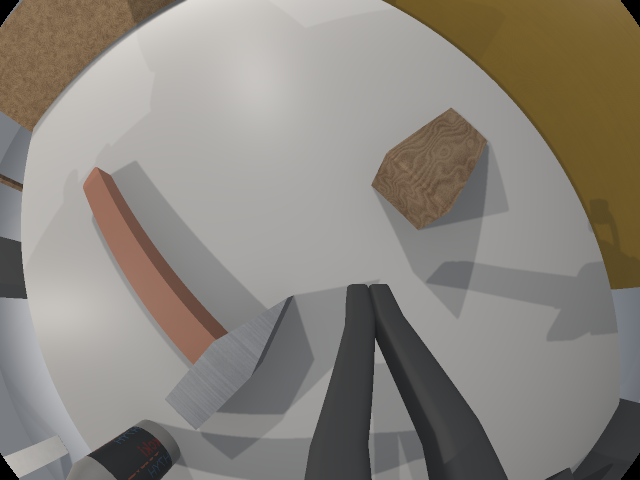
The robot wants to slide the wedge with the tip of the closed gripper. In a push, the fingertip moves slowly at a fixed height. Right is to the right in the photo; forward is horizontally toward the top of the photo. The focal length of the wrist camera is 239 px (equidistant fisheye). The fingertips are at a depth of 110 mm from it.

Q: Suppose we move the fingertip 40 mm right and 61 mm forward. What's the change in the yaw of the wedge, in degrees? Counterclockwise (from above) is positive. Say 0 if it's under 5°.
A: 0

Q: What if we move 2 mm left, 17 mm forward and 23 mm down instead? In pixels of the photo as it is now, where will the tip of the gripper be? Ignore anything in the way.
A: (355, 263)

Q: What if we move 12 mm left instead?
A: (341, 295)
